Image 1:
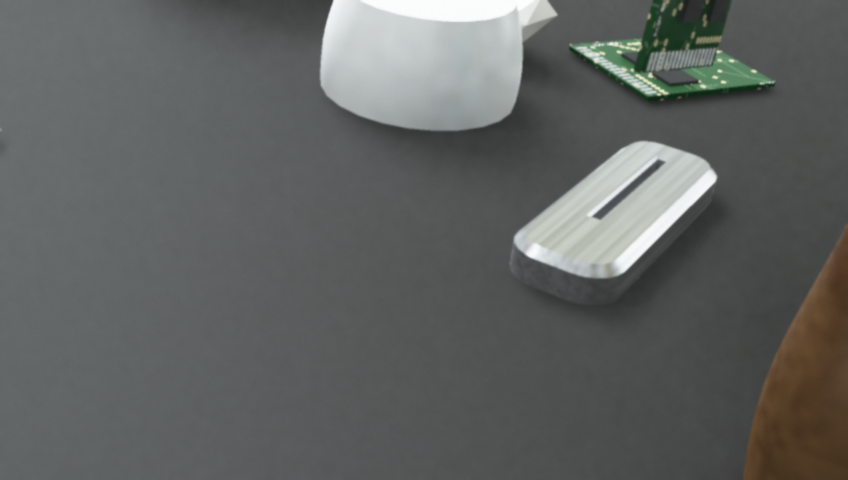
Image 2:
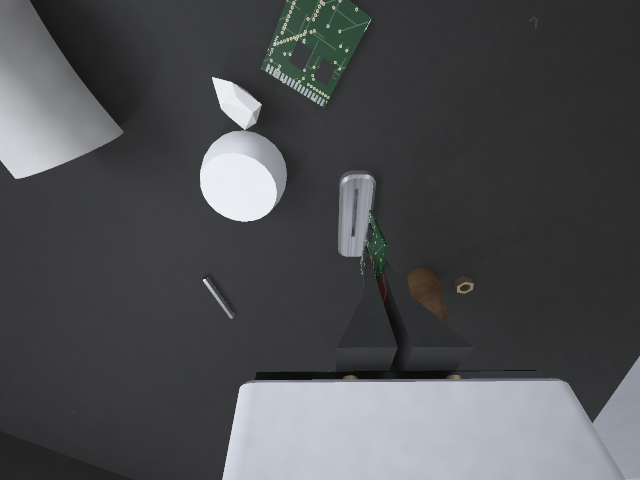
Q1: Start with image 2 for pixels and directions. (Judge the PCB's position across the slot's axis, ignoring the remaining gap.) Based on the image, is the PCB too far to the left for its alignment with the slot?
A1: No

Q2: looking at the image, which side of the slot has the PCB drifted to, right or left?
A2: right

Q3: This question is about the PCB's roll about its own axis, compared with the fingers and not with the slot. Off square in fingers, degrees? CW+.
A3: +5.5°

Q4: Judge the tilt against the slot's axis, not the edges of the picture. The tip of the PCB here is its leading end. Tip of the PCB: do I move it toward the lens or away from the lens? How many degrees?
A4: Toward the lens, 11.2°

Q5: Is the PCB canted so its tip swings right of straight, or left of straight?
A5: Left

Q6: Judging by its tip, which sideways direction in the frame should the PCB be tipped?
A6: Right

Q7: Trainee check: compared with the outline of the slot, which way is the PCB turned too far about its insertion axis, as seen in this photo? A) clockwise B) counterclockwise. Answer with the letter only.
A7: A
